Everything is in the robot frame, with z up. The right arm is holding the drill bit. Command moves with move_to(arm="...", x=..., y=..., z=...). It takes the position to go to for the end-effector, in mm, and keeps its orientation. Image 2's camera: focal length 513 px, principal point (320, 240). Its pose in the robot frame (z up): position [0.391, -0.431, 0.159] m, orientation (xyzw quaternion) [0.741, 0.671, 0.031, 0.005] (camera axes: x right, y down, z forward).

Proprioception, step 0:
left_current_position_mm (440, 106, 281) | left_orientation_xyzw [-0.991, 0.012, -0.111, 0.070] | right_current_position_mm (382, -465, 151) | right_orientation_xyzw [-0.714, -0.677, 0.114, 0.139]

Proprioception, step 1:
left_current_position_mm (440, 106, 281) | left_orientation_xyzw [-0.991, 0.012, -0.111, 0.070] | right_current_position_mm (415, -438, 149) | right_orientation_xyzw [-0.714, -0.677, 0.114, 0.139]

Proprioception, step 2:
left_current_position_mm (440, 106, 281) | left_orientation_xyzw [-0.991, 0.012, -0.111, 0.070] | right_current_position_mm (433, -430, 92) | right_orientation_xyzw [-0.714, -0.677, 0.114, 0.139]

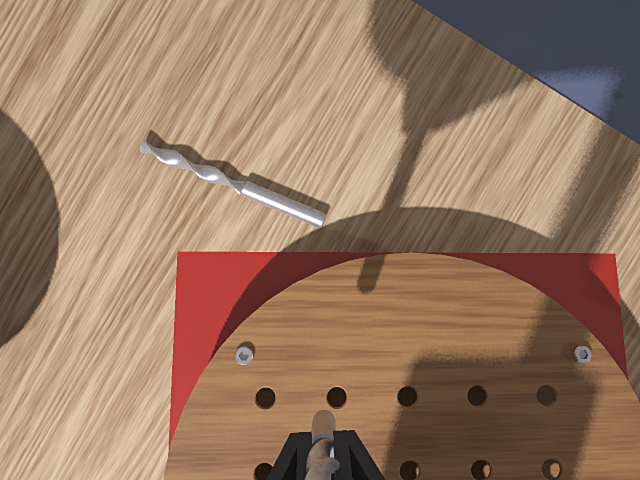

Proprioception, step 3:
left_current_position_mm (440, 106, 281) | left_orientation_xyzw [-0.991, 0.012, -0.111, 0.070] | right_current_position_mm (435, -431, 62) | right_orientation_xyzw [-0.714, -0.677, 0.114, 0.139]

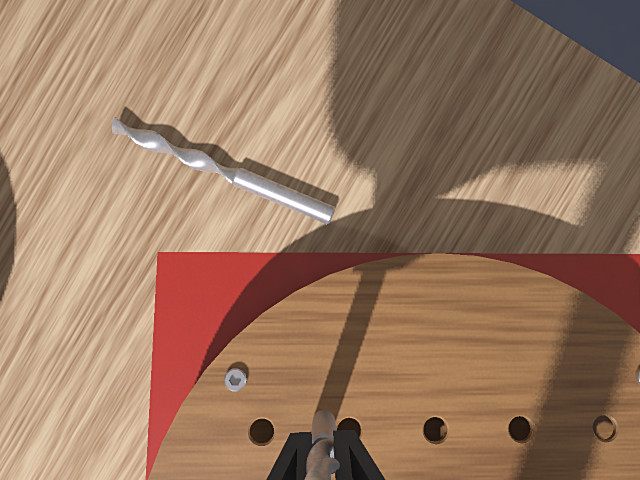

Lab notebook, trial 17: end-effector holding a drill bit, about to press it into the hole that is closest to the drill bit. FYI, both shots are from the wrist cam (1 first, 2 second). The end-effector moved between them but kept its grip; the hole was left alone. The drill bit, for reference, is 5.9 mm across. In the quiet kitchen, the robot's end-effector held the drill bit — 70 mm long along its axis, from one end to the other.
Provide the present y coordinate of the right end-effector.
-431
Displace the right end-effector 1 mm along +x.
move_to(arm="right", x=436, y=-431, z=62)
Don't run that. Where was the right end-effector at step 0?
(382, -465, 151)
